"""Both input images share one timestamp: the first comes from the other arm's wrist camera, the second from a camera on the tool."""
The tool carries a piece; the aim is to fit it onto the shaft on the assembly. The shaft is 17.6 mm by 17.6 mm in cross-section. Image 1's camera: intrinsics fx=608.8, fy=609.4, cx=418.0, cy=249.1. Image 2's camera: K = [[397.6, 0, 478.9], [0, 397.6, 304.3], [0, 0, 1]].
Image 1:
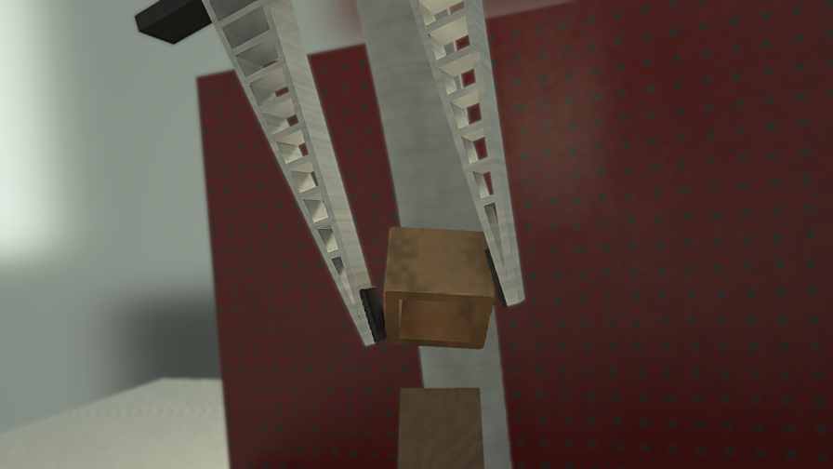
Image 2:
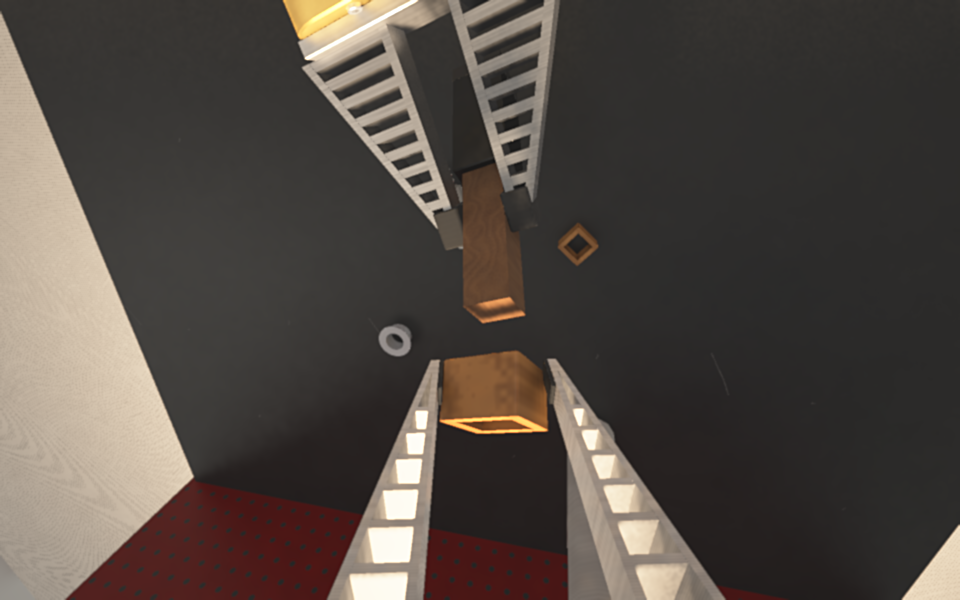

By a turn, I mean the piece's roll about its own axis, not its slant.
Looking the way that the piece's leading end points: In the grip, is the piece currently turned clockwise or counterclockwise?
counterclockwise

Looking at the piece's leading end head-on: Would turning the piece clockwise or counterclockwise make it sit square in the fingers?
counterclockwise

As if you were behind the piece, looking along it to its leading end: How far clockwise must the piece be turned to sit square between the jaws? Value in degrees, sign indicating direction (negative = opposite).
29.1
